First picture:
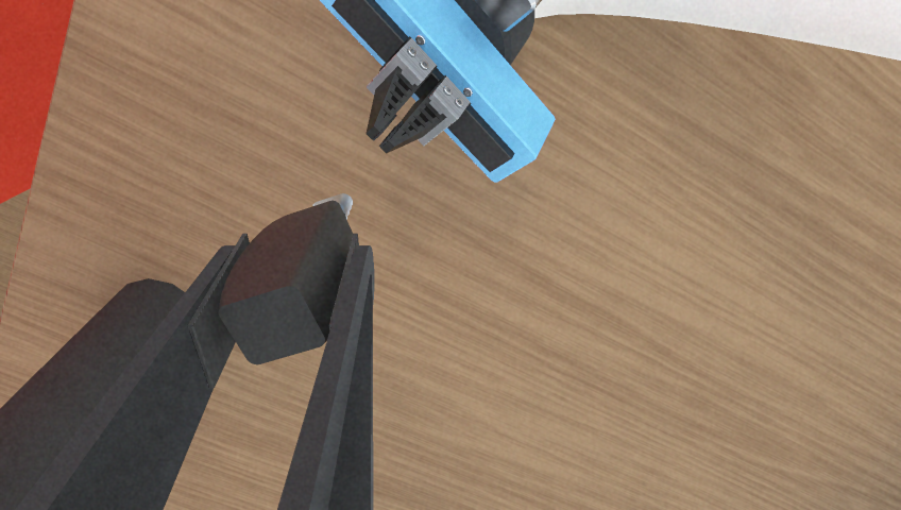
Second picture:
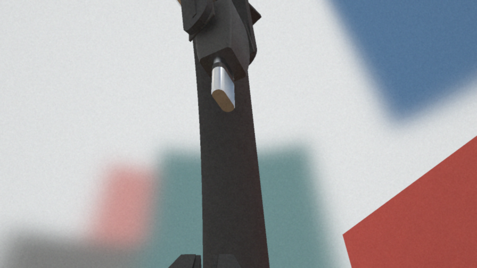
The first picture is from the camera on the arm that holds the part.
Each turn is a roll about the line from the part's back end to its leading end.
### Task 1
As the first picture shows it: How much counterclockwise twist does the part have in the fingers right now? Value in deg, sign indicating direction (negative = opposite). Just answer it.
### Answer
19

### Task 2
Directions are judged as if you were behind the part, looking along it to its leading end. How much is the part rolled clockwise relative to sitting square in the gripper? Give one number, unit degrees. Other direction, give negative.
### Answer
-19

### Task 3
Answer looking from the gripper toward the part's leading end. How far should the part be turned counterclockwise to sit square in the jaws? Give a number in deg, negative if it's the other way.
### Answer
-19
